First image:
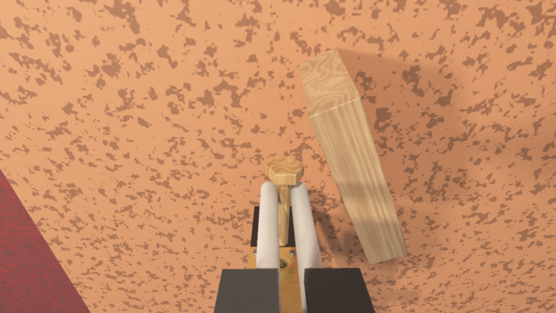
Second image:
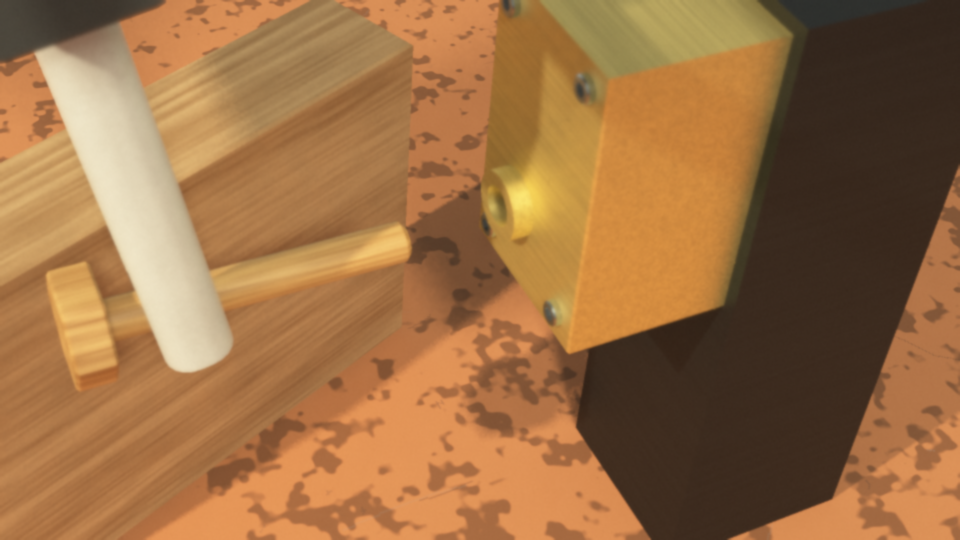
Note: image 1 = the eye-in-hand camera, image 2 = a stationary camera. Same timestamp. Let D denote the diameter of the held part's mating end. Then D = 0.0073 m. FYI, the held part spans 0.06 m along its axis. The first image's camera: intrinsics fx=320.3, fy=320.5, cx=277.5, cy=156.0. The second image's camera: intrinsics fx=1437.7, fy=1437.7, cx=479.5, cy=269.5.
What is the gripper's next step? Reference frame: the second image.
Move the held part 1.6 mm up in the image and 1.6 mm closer to the camera. Then guide it straight in.
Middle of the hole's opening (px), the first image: (281, 263)
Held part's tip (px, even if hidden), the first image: (282, 242)
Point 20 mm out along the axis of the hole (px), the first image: (282, 242)
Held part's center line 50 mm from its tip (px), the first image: (284, 179)
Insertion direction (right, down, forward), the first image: [0.00, 0.83, 0.56]
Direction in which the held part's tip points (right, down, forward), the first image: [-0.02, 0.84, 0.54]
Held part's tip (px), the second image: (405, 240)
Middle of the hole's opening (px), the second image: (497, 205)
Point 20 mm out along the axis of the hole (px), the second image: (393, 233)
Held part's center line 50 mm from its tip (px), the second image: (121, 316)
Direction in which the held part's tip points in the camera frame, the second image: [0.91, -0.26, 0.33]
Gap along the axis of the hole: 17.7 mm
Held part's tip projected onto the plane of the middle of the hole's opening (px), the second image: (496, 215)
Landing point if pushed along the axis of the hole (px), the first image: (281, 260)
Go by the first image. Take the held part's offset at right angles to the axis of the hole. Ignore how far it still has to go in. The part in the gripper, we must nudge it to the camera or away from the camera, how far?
To the camera, 2.3 mm.
